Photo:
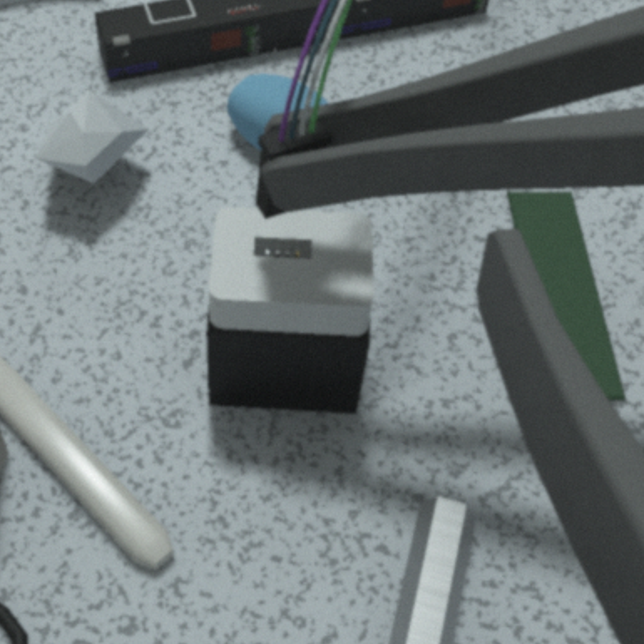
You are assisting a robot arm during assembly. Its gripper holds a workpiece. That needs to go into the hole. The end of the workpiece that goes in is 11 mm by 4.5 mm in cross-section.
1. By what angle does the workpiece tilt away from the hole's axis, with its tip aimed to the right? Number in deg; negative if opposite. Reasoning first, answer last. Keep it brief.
Tip at [285, 204]
10 mm back along its center line: [291, 168]
If it were straight, that would be at [287, 168]
The difference has a component of 3.3 px to the right
At about 5.43 px/mm, that's 3.3 / 5.43 = 0.6 mm
Its tail end leans asin(0.6 / 10) = 3° that way, so its tip points to the left
Answer: -3

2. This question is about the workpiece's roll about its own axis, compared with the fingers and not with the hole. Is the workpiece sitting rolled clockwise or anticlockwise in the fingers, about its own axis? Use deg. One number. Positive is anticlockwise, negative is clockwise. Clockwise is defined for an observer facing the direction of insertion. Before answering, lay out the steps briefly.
Across its tip, its midline runs from [259, 212] to [310, 196]
Square in the fingers, that would run from [257, 201] to [314, 206]
So it's rolled about 28° anticlockwise
Answer: 28

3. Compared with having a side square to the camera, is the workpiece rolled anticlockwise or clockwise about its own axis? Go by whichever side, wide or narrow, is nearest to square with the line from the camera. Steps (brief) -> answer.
Across its tip, its midline runs from [259, 212] to [310, 196]
Square to the camera, that would run from [257, 200] to [313, 208]
So it's rolled about 33° anticlockwise
Answer: Anticlockwise

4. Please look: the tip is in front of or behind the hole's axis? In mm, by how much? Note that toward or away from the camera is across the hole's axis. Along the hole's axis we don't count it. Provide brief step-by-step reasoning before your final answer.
Tip at [285, 204], hole at [282, 247]
Gap along the axis ≈ 11.3 mm
Pushed straight in, it lands at [283, 242]
Its miss has a component of 5.5 px away from the viewer
Scale that way ≈ 3.83 px/mm
Offset = 5.5 / 3.83 = 1.4 mm
Answer: Behind, 1.4 mm

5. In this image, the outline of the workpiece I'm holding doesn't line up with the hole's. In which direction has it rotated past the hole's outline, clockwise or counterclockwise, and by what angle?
Counterclockwise, 28°.
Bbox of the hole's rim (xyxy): [253, 236, 312, 259]
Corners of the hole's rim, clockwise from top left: [254, 236], [312, 239], [311, 259], [253, 256]
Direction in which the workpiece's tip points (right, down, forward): [-0.04, 0.60, 0.80]
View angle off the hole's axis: 40°
